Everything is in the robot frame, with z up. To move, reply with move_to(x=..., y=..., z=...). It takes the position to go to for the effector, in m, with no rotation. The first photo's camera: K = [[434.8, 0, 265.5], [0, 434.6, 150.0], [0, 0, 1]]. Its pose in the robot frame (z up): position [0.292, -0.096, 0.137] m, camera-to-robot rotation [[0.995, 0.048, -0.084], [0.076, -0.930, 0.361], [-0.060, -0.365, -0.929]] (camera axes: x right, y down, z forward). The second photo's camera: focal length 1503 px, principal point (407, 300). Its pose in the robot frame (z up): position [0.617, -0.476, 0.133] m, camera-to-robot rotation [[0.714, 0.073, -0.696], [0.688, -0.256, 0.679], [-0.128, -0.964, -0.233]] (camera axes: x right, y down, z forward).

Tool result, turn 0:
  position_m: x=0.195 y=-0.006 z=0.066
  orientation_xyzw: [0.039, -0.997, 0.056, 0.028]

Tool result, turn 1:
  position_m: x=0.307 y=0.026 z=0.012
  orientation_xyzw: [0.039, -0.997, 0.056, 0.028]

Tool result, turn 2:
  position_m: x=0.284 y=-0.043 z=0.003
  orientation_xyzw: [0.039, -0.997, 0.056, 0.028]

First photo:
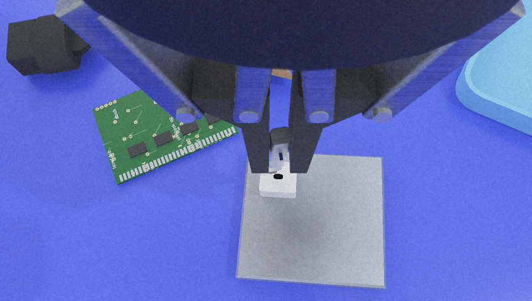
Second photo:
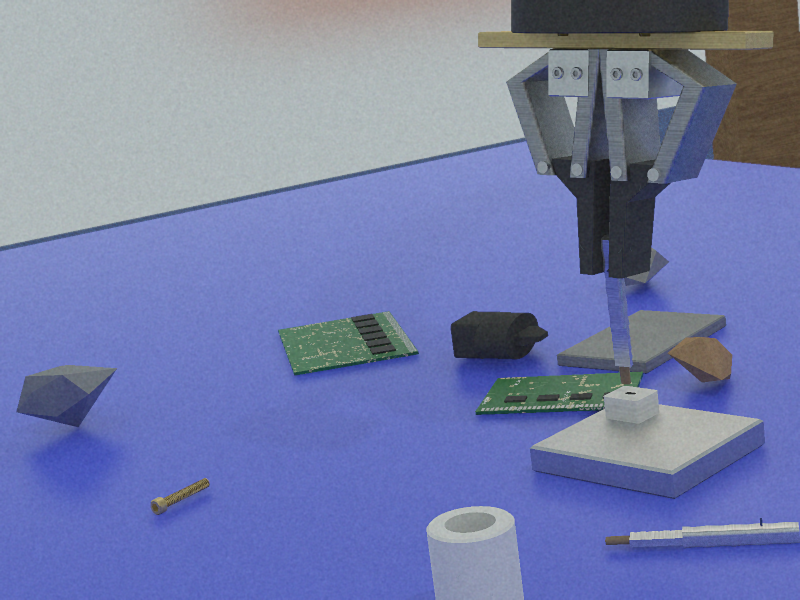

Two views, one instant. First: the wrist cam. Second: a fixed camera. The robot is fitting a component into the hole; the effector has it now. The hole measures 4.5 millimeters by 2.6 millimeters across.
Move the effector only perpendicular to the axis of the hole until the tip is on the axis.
move_to(x=0.286, y=-0.044, z=0.003)
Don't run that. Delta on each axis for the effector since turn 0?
x=0.089 y=-0.037 z=-0.063
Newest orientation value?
[0.039, -0.997, 0.056, 0.028]
